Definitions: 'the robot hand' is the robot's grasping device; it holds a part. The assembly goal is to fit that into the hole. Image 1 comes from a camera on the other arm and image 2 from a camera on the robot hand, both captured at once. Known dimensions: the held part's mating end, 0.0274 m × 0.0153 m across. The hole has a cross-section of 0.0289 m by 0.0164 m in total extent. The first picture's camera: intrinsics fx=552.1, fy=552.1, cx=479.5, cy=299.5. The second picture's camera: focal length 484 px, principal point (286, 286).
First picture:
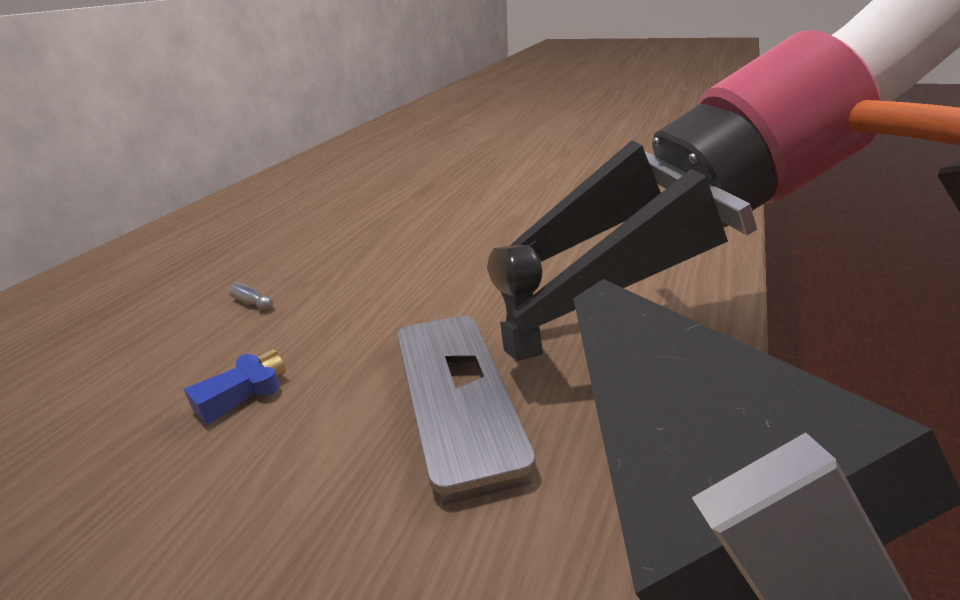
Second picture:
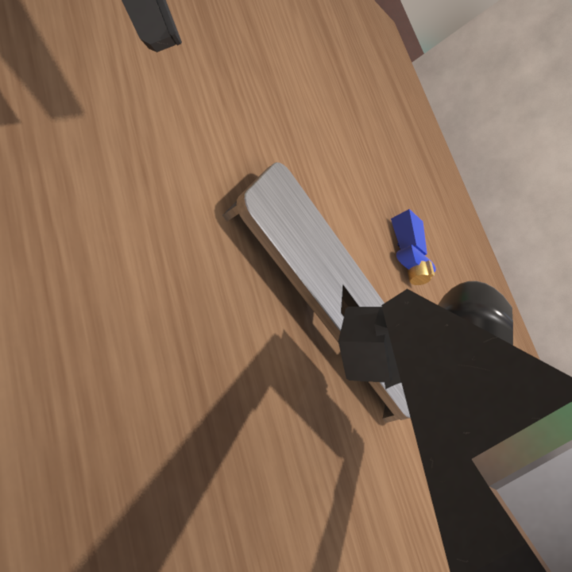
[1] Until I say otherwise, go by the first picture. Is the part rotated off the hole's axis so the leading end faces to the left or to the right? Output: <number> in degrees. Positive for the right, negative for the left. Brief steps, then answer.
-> Leading end at (524, 353)
50 mm back along its center line: (512, 259)
If it were straight, that would be at (522, 270)
The difference has a component of 8.0 px to the left
At about 2.01 px/mm, that's 8.0 / 2.01 = 4.0 mm
Its back end leans asin(4.0 / 50) = 5° that way, so its leading end points to the right
Final answer: 5

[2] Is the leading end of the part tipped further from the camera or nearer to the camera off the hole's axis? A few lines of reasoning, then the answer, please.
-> If it were straight, the part would be seen about 53° from end-on
It's seen about 77° from end-on
Its back end leans 77 - 53 = 24° further from the camera, so its leading end points nearer to the camera
Final answer: nearer

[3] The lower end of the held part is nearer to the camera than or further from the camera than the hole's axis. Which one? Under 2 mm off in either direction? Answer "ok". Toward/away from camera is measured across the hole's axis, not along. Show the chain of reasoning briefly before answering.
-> The first picture: leading end at (524, 353), hole at (464, 368)
The second picture: leading end at (346, 348), hole at (357, 318)
Let g be the gap along the axis, d the offset away from the first picture's camera, and s the offset to the right in the first picture
s ≈ 31.7 mm
In the first picture it looks 4.9 mm out along the axis: 0.78 g + 0.62 d - 0.04 s = 4.9
In the second picture it looks 8.8 mm across the axis (down is positive): 0.97 d + 0.24 s = 8.8
Solving: g = 6.9 mm, d = 1.2 mm
Final answer: ok

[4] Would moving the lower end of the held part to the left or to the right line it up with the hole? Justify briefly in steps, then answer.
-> Leading end at (524, 353), hole at (464, 368)
Gap along the axis ≈ 7.0 mm
Pushed straight in, it lands at (524, 364)
Its miss has a component of 59.5 px to the right
Scale that way ≈ 1.88 px/mm
Offset = 59.5 / 1.88 = 31.6 mm
Final answer: left

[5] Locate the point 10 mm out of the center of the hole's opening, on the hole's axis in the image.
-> (463, 353)

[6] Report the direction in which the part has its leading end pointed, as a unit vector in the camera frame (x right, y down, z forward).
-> [0.13, 0.98, 0.13]

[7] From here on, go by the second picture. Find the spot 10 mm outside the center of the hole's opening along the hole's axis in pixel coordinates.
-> (376, 310)

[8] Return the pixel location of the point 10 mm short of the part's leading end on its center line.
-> (373, 348)

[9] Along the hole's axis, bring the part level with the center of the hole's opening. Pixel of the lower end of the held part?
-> (332, 353)

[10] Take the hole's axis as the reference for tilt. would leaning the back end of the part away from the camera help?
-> no

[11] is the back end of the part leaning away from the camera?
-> yes

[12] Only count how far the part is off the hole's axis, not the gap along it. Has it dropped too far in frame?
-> Yes

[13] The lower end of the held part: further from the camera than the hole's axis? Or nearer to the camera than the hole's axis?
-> nearer

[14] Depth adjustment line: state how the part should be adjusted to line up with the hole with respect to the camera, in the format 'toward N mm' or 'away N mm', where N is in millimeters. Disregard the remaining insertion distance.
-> away 30.3 mm
